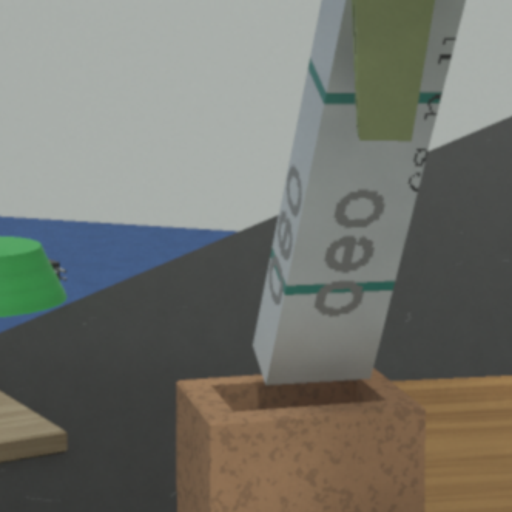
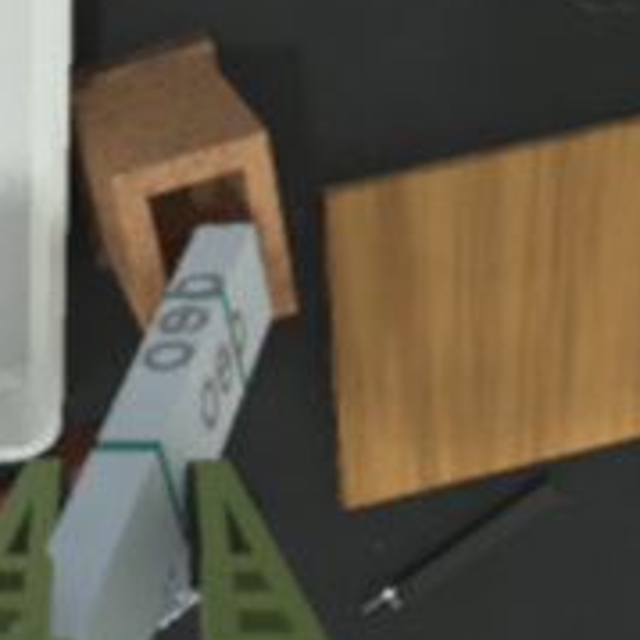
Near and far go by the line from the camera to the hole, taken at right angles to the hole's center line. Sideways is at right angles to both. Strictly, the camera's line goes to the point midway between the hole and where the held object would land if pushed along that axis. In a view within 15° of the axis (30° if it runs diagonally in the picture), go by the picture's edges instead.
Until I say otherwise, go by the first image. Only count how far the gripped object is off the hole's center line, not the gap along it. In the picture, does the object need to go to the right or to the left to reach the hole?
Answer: It needs to go to the left.

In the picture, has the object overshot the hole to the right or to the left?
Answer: It has overshot to the right.

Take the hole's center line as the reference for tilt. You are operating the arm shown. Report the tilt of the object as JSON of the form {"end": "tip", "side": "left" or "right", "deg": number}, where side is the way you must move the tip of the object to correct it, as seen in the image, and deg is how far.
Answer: {"end": "tip", "side": "right", "deg": 9}

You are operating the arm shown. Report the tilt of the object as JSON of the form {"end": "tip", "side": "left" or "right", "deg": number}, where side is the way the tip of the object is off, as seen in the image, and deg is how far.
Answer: {"end": "tip", "side": "left", "deg": 9}

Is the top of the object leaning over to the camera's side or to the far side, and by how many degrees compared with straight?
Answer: To the camera's side, 29 degrees.

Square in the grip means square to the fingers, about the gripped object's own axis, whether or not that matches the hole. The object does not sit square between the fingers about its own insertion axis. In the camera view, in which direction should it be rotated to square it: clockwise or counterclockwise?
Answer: Clockwise

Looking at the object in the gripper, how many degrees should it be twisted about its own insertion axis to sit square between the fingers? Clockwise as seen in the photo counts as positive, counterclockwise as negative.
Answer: 15°

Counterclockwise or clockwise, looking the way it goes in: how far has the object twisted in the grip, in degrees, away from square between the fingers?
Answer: counterclockwise, 15 degrees

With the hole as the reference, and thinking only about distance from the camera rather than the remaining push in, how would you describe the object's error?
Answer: Further from the camera than the target
